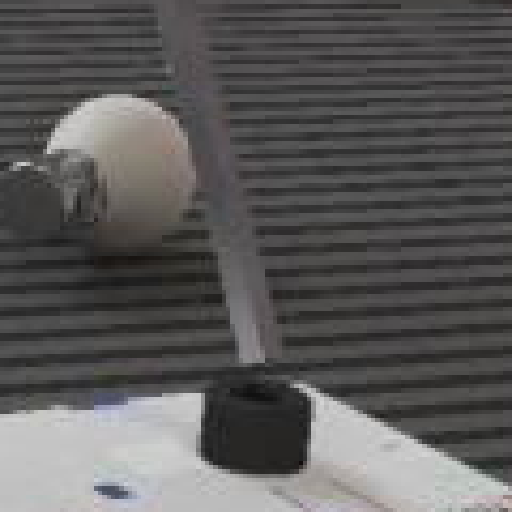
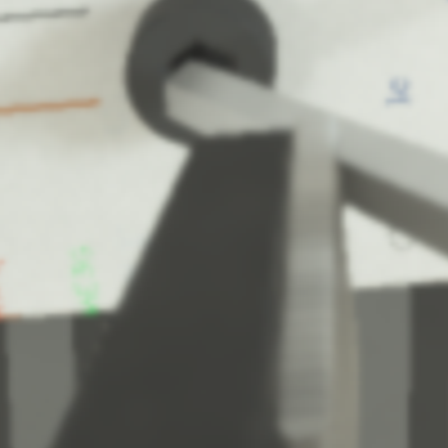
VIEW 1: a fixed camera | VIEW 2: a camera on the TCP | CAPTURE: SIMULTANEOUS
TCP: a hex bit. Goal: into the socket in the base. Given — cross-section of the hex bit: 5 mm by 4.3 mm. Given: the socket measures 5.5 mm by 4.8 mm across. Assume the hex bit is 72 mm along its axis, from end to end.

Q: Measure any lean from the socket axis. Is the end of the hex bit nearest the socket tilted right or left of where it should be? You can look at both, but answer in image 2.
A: left

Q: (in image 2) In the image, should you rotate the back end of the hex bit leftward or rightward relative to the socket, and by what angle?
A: Leftward, 11°

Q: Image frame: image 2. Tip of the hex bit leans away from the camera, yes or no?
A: Yes

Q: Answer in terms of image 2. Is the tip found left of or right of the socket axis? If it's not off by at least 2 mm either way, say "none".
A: none
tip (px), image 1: [263, 360]
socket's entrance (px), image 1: [259, 393]
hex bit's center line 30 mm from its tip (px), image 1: [192, 71]
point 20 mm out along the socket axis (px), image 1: [279, 203]
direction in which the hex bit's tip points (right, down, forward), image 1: [0.23, 0.92, 0.33]
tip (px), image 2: [194, 94]
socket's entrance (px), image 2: [199, 79]
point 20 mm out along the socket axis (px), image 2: [180, 175]
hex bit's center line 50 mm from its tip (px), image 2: [370, 171]
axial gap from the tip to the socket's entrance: 3.6 mm
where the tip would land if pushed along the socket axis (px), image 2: [197, 78]
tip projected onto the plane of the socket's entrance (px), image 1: [259, 394]

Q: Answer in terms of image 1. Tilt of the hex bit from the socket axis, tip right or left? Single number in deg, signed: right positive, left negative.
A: 20

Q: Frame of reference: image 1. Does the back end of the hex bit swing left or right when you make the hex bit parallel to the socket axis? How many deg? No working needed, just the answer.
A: right, 20°
